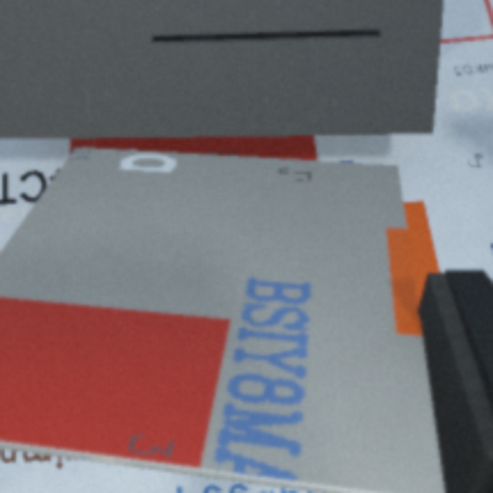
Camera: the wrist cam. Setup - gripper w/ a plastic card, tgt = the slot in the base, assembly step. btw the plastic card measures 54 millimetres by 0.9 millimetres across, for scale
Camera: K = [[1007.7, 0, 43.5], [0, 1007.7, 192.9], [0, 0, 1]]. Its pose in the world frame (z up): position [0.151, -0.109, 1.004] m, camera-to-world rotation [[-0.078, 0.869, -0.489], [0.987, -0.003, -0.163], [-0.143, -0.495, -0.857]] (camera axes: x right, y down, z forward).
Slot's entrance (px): (264, 36)
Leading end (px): (230, 158)
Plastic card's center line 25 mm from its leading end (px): (213, 214)
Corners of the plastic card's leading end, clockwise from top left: (83, 147), (389, 164), (388, 169), (83, 152)
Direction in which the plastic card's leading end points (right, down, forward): [0.26, -0.37, 0.89]
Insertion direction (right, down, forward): [0.15, -0.36, 0.92]
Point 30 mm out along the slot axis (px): (271, 66)
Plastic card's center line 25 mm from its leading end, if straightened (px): (233, 213)
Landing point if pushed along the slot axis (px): (223, 45)
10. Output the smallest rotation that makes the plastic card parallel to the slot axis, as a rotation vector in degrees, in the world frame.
[-4, -1, 5]
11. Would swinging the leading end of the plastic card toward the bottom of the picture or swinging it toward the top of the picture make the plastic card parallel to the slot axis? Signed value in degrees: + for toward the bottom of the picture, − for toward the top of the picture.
+1
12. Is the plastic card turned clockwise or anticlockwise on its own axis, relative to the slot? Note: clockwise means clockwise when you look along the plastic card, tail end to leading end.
Clockwise
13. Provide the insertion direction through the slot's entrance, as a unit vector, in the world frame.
[-0.78, 0.00, -0.63]
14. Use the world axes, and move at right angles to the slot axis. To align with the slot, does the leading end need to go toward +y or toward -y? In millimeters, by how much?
9.8 mm +y
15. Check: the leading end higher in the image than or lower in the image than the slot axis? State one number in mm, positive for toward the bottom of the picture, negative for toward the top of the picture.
+2.5
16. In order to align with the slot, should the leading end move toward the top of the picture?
Yes
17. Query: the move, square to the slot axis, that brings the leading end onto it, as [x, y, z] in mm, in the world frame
[-1.2, 9.8, 1.4]
